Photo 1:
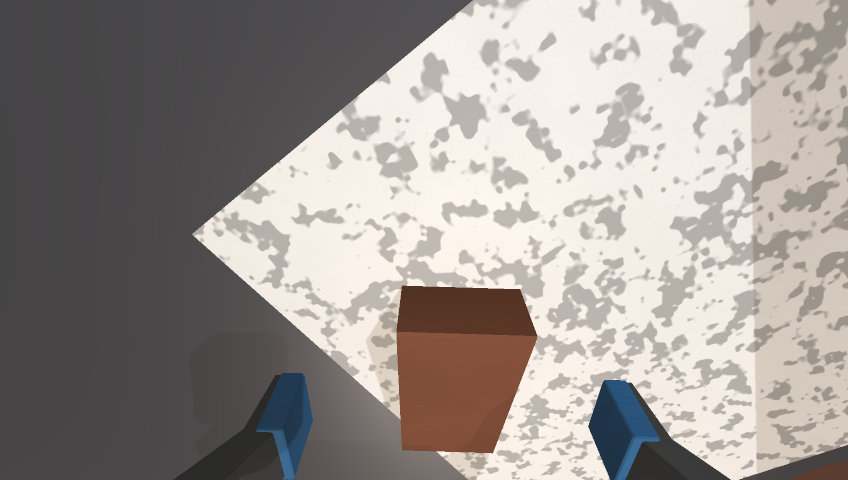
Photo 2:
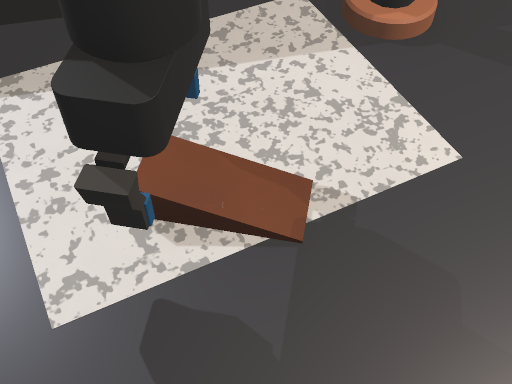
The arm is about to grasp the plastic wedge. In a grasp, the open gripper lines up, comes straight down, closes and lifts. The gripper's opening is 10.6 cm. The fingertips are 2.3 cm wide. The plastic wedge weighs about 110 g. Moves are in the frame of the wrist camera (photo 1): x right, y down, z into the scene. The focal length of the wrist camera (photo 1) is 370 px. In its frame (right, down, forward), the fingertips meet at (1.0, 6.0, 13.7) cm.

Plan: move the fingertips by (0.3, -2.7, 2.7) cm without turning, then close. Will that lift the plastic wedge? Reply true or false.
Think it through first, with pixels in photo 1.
Open fingertips: (334, 312) and (573, 317)
Their height above the table: 1.4 cm
Way in: clear.
The fingers overlap it by 1.8 cm from their tips.
Width at the pads: 5.5 cm
Once gripped, the pads press on it head-on.
Weight: about 110 g
Center of mass: (456, 371), 3.8 cm horizontally from the middle of where it's gripped
The pads can hold that.
Answer: true

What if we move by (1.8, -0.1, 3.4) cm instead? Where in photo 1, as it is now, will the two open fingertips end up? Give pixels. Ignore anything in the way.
(371, 365) and (600, 370)

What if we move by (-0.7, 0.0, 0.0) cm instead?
(290, 397) and (575, 404)

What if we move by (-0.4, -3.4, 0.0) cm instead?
(298, 305) and (583, 311)

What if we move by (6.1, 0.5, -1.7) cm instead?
(479, 435) and (806, 443)
